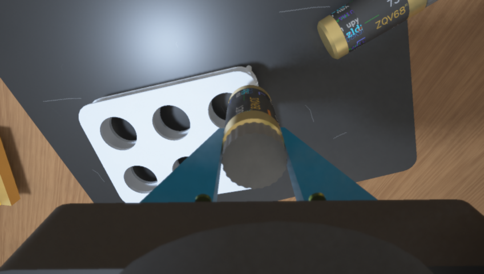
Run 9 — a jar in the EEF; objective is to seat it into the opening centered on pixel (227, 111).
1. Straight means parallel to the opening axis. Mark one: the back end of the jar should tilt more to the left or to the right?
left
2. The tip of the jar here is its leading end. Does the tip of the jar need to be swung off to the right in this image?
Yes.
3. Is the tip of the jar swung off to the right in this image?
No.
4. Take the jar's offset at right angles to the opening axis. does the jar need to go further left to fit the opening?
yes
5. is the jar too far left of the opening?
no
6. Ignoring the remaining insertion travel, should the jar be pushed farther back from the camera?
Yes.
